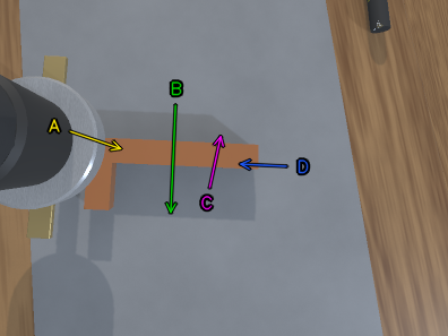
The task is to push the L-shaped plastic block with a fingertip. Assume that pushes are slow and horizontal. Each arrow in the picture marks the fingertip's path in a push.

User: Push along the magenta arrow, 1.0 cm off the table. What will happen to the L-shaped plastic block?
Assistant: It slides, and turns counterclockwise by about 25° (seen from above).
